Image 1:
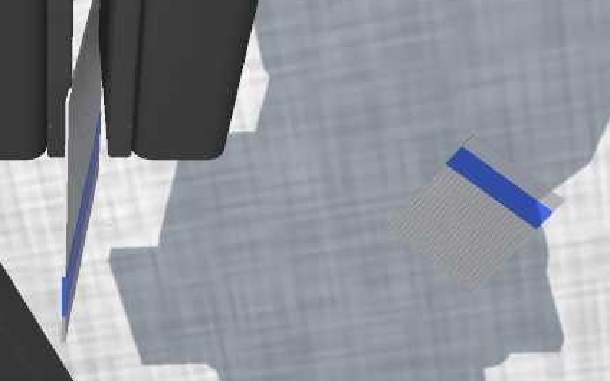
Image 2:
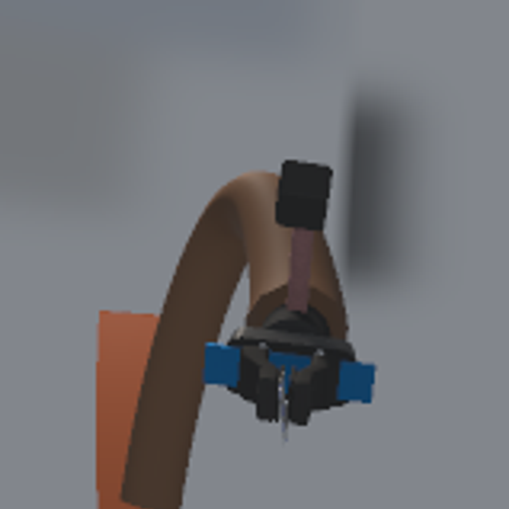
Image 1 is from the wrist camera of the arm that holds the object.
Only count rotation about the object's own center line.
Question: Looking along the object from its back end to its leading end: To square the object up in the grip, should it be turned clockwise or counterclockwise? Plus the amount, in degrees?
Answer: counterclockwise, 10 degrees
